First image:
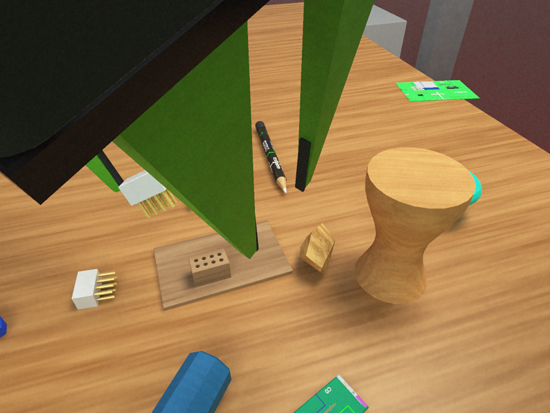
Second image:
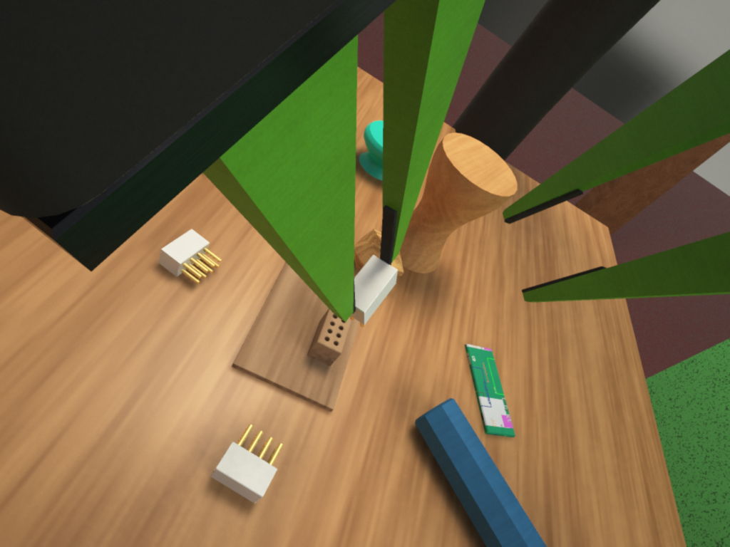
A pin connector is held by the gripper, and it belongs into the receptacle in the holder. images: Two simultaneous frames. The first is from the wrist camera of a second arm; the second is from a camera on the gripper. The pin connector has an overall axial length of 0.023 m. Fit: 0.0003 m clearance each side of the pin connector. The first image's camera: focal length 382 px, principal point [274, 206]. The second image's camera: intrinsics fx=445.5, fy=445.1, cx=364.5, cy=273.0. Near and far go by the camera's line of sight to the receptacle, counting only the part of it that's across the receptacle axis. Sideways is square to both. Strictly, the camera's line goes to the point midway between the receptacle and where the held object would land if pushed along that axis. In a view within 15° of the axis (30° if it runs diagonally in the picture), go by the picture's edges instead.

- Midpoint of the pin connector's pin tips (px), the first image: [162, 210]
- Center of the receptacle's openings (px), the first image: [208, 259]
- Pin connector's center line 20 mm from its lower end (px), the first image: [141, 179]
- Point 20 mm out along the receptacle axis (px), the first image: [204, 237]
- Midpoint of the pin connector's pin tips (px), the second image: [368, 307]
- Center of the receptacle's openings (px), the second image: [335, 329]
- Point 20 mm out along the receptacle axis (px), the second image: [352, 308]
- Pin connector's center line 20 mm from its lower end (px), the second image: [368, 285]
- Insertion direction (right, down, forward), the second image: [-0.44, 0.58, 0.68]
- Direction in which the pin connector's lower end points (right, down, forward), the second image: [0.00, 0.46, 0.89]
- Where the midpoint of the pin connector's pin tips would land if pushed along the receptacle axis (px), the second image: [324, 359]
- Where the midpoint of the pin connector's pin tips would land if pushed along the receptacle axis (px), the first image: [177, 267]

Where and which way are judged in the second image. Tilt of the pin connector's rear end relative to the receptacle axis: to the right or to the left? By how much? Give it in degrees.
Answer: Left, 15 degrees

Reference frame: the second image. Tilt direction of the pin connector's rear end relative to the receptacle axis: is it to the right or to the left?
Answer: Left

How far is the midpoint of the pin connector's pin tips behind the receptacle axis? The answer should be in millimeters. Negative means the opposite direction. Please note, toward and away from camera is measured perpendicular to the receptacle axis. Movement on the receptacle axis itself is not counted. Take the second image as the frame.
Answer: -19

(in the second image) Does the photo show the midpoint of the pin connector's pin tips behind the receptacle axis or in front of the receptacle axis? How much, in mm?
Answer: In front, 19 mm

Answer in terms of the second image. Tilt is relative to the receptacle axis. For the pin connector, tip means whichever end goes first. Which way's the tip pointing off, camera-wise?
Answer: Away from the camera.

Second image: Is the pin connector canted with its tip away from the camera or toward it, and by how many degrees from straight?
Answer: Tip away from the camera, 25°

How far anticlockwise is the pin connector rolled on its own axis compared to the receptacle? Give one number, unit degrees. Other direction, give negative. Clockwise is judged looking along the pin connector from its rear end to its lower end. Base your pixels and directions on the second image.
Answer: -19

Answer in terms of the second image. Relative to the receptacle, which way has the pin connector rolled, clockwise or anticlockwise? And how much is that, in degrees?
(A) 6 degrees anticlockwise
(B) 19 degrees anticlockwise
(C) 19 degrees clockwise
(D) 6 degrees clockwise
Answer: C

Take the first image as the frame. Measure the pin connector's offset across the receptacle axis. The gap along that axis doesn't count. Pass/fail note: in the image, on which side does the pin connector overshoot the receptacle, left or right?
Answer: Left
